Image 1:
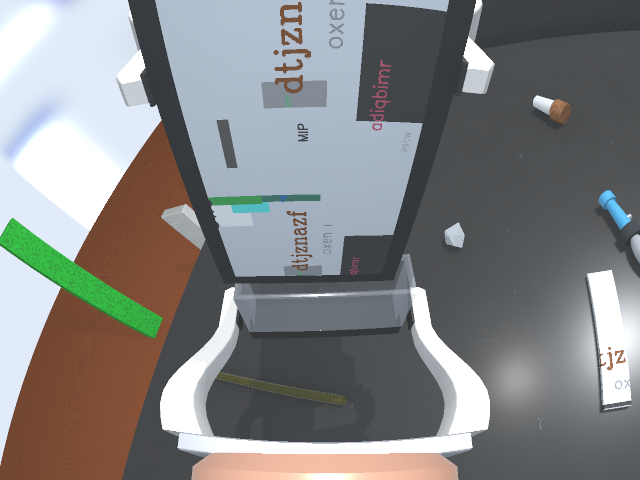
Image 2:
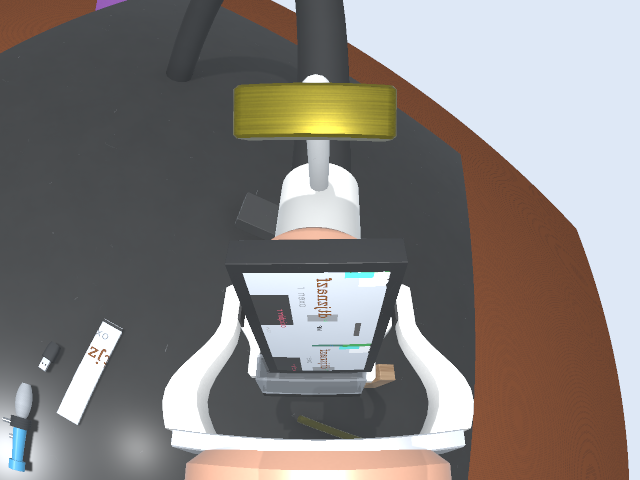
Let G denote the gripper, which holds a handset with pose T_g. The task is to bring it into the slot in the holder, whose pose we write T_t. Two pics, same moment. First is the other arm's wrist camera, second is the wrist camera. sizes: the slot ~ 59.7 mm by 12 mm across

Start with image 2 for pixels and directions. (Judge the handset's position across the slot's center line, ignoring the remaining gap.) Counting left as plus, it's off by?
-6 mm
